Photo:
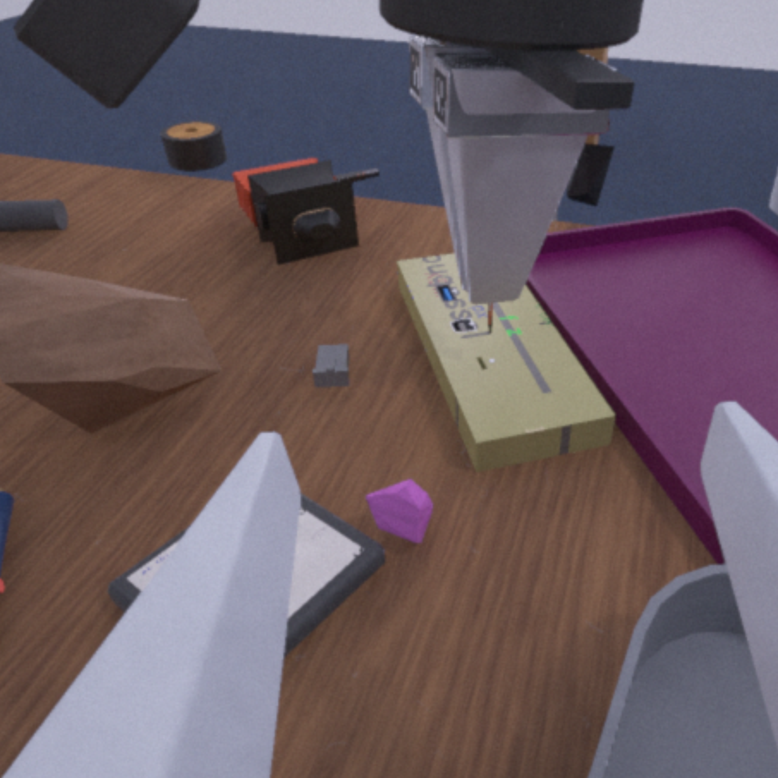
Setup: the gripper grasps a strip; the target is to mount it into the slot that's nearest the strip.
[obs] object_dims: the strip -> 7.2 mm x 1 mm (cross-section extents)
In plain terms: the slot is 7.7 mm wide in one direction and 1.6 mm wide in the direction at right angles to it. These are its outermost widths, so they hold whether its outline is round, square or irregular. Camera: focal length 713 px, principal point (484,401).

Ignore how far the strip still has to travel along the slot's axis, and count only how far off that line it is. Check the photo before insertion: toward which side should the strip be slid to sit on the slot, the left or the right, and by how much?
The left, 3.1 mm

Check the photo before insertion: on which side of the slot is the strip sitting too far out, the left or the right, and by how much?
The right, 3.1 mm
